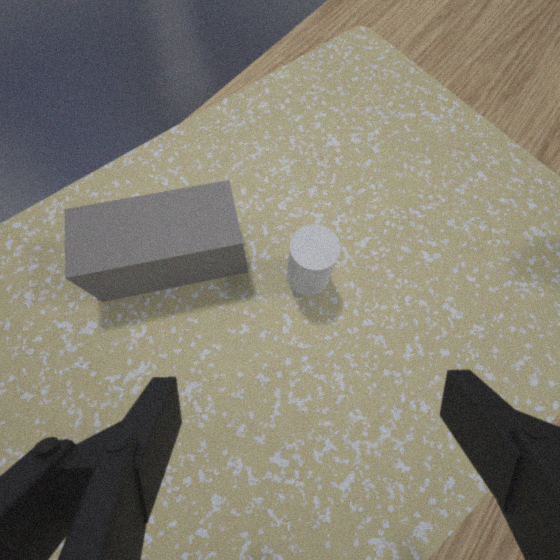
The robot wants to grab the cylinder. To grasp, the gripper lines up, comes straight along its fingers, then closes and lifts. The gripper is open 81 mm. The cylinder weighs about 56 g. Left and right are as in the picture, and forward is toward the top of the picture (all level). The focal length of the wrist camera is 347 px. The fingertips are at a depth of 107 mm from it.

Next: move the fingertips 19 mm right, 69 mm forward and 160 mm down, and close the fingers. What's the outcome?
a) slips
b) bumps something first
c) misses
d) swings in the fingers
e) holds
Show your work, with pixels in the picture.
Open fingertips: (262, 315) and (362, 313)
Their height above the table: 14 mm
Way in: clear.
Between the pads: nothing. They close 18 mm to the side of it.
Answer: c
